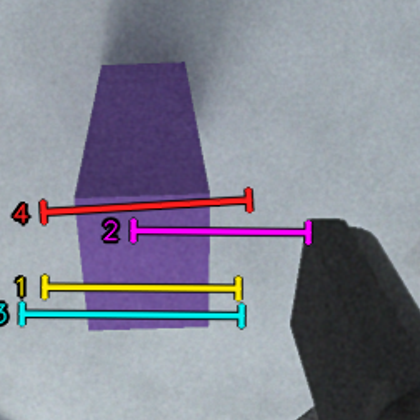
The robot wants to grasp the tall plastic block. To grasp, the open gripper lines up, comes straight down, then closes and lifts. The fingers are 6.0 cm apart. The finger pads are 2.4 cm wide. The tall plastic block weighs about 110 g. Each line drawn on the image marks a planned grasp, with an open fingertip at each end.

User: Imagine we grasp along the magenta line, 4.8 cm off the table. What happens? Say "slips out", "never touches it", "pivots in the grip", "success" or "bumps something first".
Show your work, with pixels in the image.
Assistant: Open fingertips: (133, 230) and (308, 232)
Way in: a finger hits the tall plastic block at (127, 294).
Answer: bumps something first
